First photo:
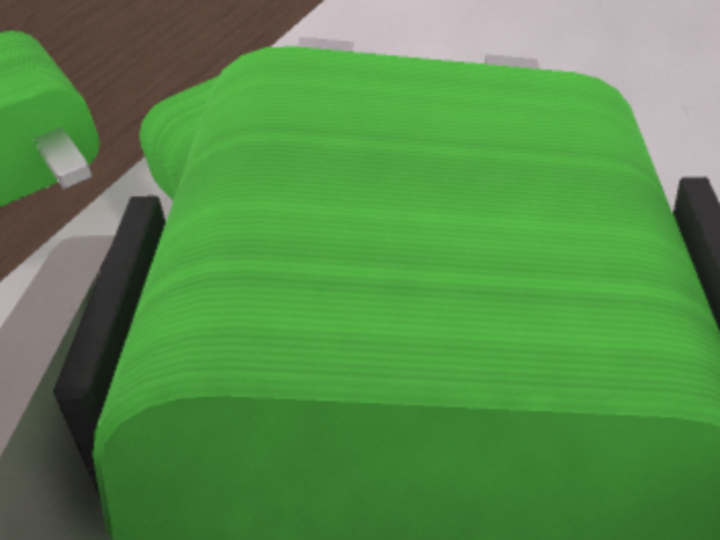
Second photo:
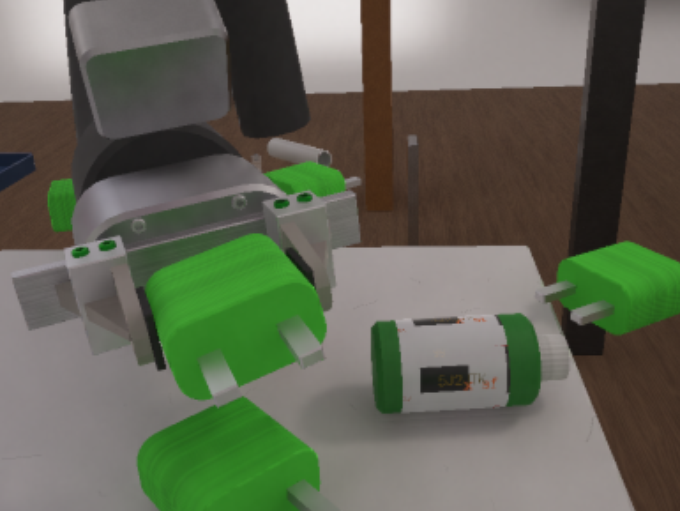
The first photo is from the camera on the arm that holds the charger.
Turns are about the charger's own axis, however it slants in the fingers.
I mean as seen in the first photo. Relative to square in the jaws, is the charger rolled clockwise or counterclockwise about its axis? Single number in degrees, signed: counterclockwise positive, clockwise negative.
-8
